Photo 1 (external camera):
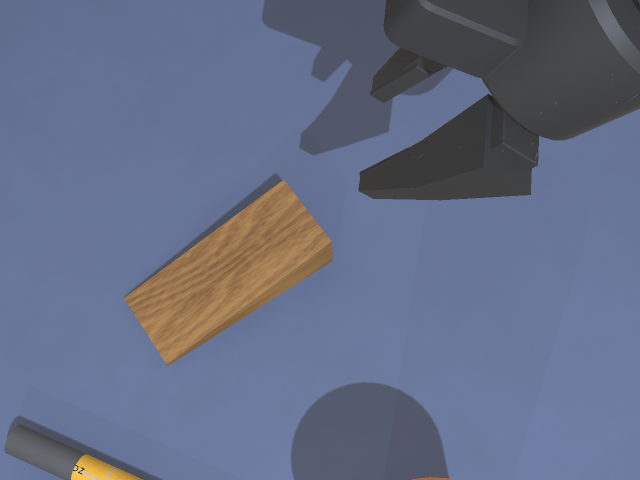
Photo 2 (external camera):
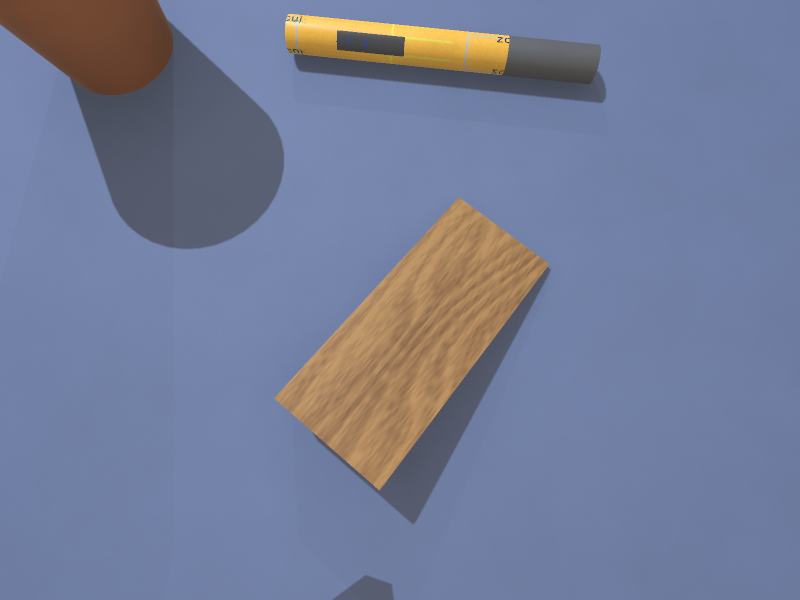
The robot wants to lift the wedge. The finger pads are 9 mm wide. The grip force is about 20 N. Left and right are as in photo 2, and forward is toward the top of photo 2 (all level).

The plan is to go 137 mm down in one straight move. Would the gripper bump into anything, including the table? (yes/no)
yes
